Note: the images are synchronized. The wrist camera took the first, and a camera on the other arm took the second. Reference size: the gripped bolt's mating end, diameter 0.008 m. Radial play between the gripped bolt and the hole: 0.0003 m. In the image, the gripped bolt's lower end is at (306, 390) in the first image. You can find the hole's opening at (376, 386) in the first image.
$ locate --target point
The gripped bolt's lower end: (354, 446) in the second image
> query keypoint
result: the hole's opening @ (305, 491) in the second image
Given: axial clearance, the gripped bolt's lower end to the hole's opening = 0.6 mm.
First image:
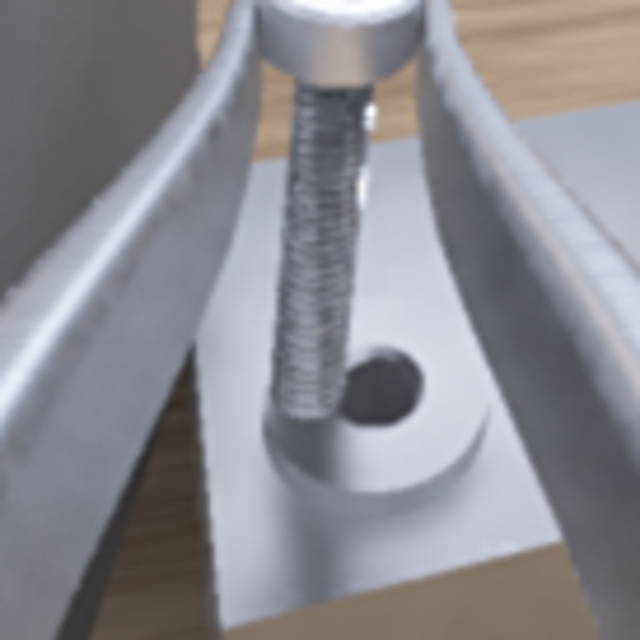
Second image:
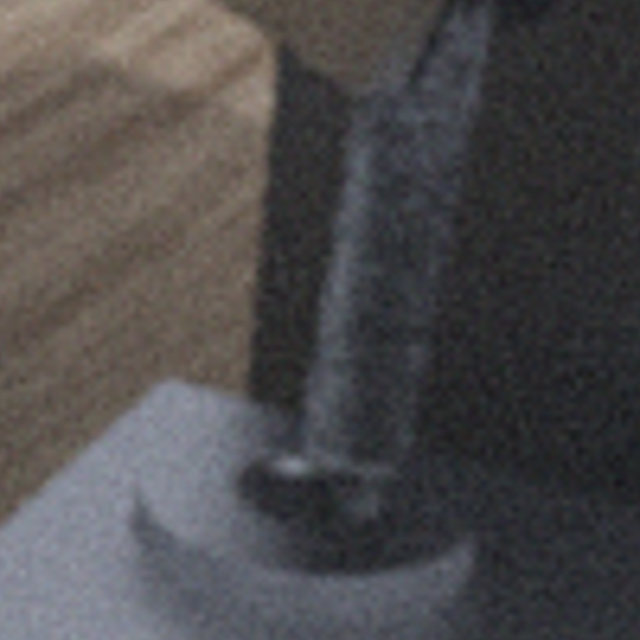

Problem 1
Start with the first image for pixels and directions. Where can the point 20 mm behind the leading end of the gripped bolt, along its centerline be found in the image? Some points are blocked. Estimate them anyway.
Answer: (321, 226)
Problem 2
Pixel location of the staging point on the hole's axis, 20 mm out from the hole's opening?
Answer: (381, 239)
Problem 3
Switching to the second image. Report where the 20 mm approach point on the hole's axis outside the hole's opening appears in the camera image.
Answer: (331, 228)
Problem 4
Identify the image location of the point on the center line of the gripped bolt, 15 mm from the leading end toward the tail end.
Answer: (386, 266)
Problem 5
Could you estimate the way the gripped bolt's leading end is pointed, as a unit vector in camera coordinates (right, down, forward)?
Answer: [-0.07, 0.88, 0.46]
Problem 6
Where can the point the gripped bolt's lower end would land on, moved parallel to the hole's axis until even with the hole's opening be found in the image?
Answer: (353, 453)
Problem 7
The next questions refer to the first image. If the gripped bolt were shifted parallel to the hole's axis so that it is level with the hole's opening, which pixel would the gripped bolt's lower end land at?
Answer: (306, 395)
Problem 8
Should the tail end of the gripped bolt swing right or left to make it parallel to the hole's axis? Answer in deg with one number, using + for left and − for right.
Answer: +4
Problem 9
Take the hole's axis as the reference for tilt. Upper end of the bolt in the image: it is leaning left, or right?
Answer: right
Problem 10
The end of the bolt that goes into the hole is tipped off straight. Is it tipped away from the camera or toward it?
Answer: toward
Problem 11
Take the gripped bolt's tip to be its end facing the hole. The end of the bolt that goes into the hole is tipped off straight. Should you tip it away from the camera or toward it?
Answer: away
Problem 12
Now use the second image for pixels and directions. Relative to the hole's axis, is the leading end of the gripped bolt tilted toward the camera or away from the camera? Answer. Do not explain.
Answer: away
